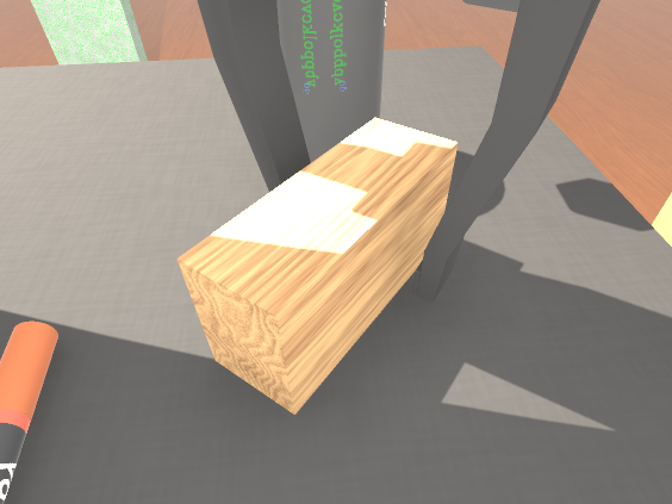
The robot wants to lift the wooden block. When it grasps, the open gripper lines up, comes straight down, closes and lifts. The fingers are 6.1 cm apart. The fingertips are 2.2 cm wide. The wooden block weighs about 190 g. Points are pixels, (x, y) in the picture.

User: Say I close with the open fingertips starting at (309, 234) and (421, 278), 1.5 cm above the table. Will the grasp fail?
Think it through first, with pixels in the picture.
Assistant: Way in: clear.
The fingers overlap it by 4.4 cm from their tips.
Width at the pads: 4.4 cm
Once gripped, the pads press on it head-on.
Weight: about 190 g
Center of mass: (339, 248), 1.5 cm horizontally from the middle of where it's gripped
The pads can hold that.
Answer: No
